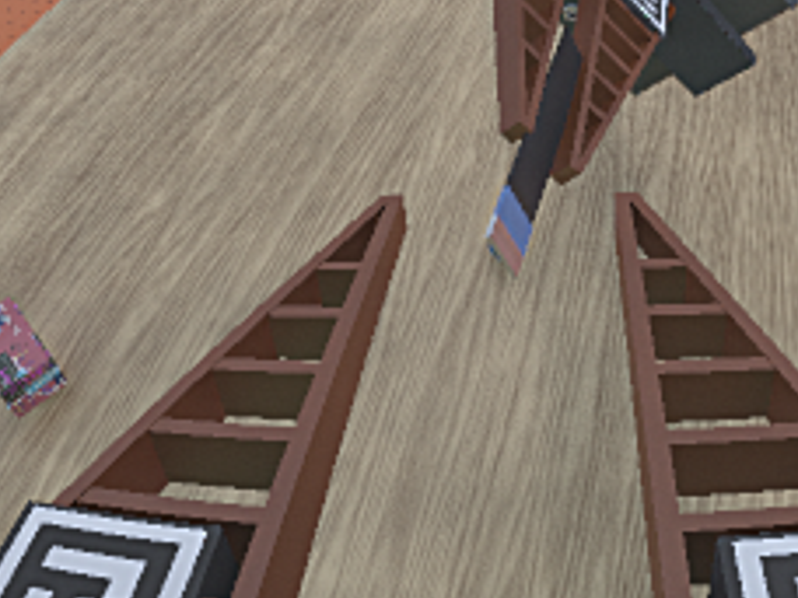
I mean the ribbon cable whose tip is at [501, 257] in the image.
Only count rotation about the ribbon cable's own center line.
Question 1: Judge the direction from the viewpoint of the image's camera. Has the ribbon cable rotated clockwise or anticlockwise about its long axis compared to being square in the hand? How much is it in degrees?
clockwise, 20°

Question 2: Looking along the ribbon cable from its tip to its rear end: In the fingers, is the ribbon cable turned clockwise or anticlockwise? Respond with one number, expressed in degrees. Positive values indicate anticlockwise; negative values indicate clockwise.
-20

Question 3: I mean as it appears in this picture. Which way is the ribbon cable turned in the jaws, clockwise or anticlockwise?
clockwise
